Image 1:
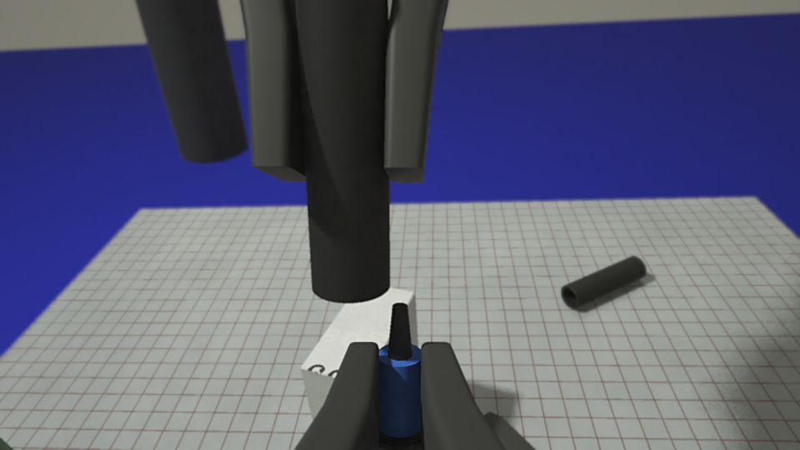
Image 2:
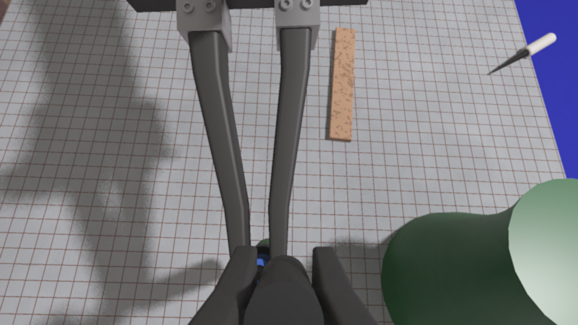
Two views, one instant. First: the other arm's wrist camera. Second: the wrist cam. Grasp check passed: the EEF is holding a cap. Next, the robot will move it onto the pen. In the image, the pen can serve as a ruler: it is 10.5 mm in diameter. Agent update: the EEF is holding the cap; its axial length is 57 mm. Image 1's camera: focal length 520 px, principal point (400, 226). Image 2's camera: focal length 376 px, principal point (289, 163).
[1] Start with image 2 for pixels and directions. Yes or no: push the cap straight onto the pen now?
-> No. Move the cap 9.7 mm left. Then push it straight on.
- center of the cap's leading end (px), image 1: (351, 287)
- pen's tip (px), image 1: (399, 305)
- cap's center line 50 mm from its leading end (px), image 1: (342, 18)
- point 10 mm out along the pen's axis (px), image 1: (399, 259)
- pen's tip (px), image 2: (257, 276)
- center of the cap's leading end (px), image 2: (284, 277)
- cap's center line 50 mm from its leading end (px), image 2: (284, 313)
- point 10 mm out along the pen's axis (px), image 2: (254, 280)
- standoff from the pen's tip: 3.9 mm
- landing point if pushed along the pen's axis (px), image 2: (284, 276)
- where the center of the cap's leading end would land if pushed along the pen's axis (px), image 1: (351, 304)
